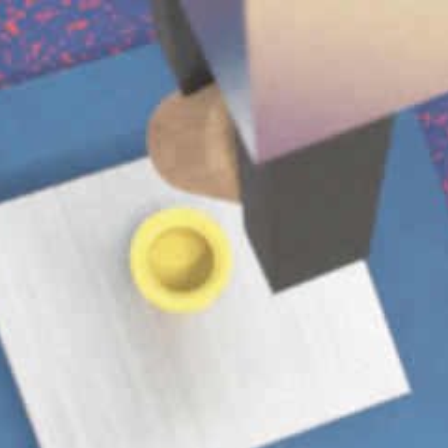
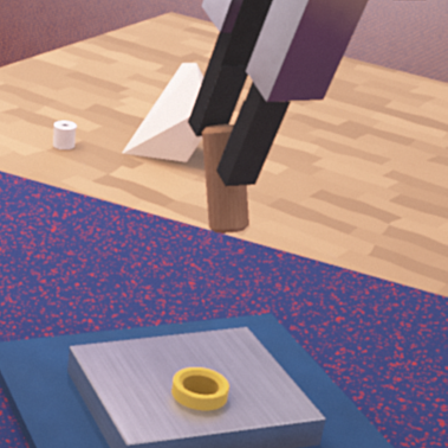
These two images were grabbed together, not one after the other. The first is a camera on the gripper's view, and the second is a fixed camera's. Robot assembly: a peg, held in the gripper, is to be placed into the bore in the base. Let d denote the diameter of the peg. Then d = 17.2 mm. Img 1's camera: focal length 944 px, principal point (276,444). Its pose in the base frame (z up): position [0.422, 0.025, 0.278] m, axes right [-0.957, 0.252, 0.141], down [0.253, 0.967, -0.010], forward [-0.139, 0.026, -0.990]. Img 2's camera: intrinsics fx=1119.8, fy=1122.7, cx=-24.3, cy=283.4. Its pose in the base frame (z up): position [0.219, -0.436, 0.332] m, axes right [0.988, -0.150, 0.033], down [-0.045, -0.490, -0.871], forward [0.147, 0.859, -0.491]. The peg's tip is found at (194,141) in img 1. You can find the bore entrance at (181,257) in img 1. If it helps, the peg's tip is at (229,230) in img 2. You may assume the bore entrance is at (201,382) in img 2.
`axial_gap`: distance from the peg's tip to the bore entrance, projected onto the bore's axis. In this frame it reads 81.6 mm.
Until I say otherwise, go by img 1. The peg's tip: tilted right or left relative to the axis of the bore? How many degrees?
left, 10°
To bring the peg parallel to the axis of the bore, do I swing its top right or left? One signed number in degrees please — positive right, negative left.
-10
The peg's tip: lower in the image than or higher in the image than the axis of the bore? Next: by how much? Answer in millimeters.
higher, 3.1 mm
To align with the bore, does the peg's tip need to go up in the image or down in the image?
down
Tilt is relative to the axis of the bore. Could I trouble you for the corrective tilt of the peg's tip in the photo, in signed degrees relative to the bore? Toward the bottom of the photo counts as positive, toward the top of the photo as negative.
+17°
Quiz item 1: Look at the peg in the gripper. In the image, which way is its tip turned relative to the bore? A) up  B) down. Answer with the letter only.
A
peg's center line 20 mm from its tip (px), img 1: (224,141)
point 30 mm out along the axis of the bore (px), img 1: (187,230)
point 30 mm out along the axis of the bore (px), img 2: (209,327)
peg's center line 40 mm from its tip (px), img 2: (223,138)
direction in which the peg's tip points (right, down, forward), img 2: [0.11, 0.98, 0.19]
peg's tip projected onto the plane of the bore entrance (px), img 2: (204,386)
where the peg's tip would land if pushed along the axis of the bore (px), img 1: (176,245)
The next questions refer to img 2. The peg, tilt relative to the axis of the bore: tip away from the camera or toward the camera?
toward
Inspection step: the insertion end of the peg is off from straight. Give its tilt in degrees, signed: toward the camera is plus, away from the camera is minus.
16°
